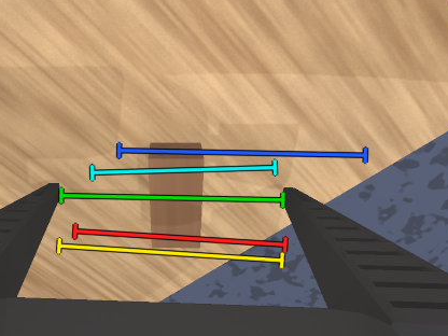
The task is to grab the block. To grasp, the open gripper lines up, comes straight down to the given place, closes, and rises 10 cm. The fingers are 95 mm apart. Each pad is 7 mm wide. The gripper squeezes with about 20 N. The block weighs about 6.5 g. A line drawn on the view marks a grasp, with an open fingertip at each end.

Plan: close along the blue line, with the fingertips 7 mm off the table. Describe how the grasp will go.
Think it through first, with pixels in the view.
Open fingertips: (119, 150) and (365, 155)
Way in: clear.
The fingers overlap it by 5 mm from their tips.
They meet a corner or a slope.
That's too steep for friction to hold.
Answer: It slips out as the fingers close.
